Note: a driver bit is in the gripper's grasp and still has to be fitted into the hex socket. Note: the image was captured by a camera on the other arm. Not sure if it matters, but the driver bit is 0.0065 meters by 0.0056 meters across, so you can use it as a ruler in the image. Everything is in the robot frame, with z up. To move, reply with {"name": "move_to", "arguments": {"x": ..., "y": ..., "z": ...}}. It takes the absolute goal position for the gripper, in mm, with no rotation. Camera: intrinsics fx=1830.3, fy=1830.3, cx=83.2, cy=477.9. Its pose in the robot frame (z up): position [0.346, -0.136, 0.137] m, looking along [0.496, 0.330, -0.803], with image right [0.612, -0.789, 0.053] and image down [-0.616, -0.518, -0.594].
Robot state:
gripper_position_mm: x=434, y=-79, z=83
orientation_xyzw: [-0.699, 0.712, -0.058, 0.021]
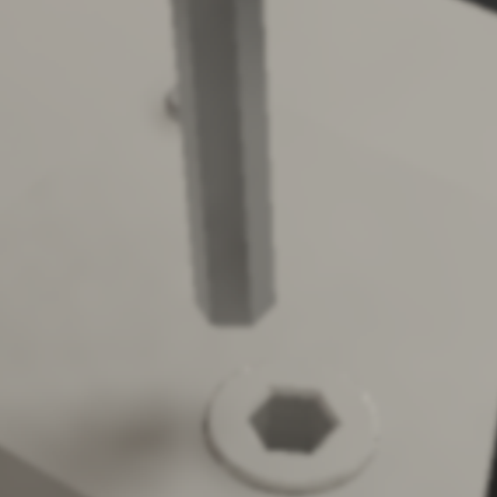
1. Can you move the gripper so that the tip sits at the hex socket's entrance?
{"name": "move_to", "arguments": {"x": 434, "y": -86, "z": 75}}
